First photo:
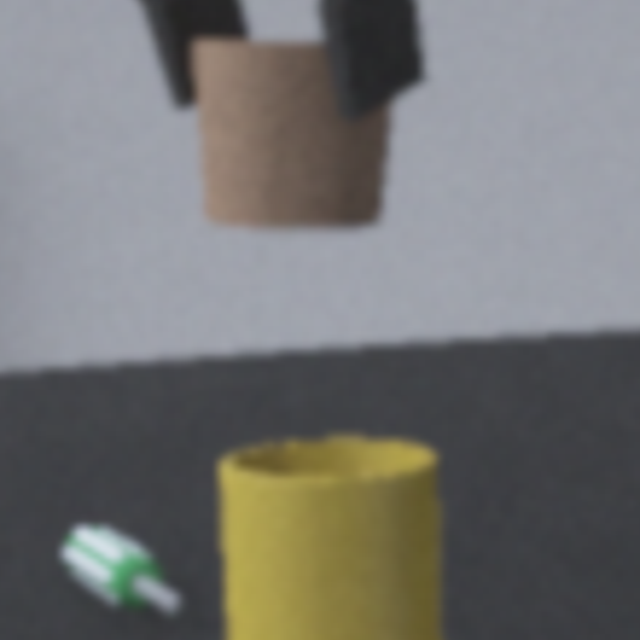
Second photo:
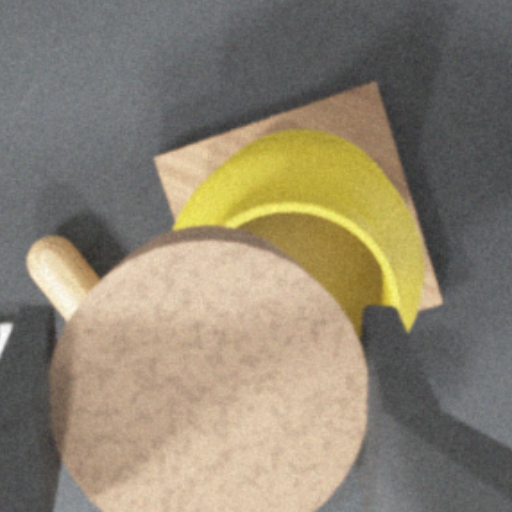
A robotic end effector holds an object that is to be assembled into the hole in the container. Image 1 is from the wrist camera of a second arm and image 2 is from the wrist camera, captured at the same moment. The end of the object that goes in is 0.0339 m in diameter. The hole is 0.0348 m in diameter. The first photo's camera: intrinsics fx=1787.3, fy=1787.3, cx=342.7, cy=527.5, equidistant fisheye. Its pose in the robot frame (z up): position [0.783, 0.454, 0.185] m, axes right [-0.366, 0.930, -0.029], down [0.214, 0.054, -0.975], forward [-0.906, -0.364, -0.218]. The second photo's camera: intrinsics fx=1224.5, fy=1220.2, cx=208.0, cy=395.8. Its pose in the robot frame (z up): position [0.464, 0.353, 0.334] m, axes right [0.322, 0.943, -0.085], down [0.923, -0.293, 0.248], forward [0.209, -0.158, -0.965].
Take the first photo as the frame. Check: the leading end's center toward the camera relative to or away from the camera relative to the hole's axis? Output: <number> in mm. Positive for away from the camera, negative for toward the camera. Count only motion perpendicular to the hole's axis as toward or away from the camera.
9.8

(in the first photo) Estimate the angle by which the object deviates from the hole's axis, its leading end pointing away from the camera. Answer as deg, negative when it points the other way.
3.9

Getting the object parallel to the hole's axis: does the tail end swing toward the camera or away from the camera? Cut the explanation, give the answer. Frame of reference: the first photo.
Away

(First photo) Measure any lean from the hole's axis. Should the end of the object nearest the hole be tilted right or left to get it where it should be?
right

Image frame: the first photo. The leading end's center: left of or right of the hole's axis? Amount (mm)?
Left, 5.0 mm

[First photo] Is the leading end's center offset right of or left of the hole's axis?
Left
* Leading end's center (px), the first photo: (293, 219)
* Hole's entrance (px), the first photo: (329, 458)
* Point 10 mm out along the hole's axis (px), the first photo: (327, 402)
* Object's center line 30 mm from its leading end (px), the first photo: (296, 51)
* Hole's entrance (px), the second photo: (289, 313)
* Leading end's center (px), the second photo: (208, 338)
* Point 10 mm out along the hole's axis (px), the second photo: (288, 324)
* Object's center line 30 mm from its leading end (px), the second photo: (208, 396)
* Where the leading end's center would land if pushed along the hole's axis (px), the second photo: (229, 289)
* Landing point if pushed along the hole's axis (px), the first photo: (300, 449)
